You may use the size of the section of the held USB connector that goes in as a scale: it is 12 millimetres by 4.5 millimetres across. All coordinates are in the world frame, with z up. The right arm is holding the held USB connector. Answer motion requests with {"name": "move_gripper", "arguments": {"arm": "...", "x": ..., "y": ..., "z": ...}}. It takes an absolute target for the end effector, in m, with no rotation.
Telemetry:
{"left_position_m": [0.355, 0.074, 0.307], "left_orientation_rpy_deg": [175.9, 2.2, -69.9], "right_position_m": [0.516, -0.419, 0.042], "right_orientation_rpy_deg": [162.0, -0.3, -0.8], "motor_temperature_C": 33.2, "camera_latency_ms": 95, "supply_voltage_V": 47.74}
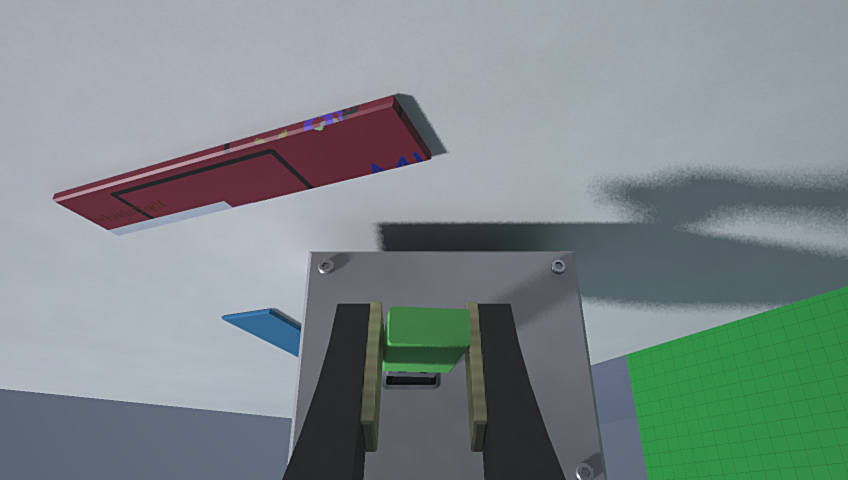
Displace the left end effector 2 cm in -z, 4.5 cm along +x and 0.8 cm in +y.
{"name": "move_gripper", "arguments": {"arm": "left", "x": 0.400, "y": 0.082, "z": 0.287}}
